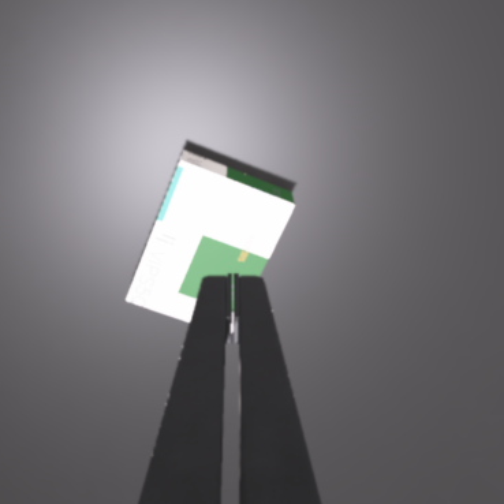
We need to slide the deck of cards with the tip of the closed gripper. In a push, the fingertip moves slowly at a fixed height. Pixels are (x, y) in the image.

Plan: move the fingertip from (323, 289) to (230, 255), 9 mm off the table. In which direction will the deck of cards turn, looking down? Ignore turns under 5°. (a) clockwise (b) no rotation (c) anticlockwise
b
